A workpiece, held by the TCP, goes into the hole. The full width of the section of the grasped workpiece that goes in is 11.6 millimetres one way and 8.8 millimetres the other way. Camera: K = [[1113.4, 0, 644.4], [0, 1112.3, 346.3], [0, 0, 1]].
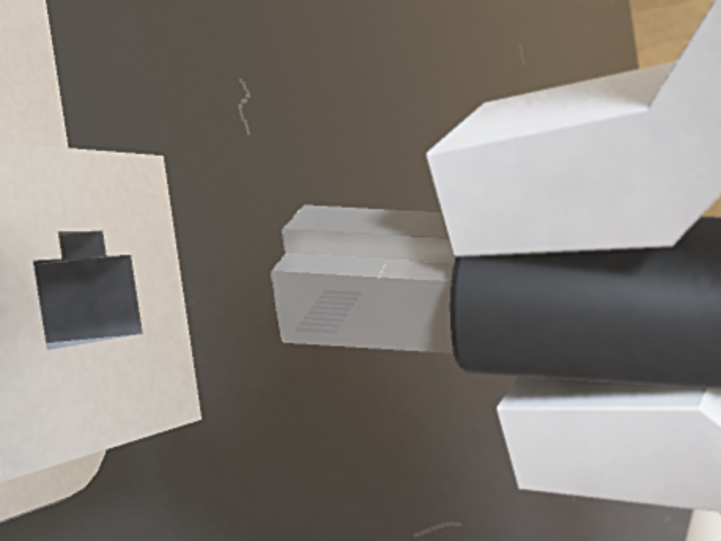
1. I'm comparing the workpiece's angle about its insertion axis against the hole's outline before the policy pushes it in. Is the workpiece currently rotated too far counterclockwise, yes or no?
Yes.

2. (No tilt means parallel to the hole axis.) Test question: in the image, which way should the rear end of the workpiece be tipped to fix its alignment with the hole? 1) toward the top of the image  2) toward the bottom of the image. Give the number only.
1

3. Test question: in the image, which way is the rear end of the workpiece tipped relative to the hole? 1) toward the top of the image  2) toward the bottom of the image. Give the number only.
2

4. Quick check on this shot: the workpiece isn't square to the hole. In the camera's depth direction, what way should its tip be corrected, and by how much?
Away from the camera, 7°

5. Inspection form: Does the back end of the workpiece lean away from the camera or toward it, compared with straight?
The back end leans 7° away from the camera.

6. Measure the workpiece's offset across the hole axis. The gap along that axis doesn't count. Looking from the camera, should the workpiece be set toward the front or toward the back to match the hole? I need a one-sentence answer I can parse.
It should be set toward the front.
